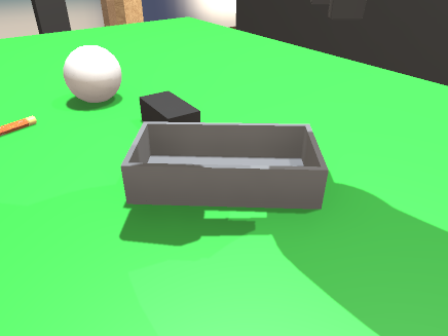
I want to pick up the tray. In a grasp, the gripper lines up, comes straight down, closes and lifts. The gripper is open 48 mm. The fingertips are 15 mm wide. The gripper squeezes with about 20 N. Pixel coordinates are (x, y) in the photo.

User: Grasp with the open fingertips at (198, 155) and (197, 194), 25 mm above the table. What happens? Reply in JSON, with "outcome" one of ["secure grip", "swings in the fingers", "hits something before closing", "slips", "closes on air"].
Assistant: {"outcome": "secure grip"}
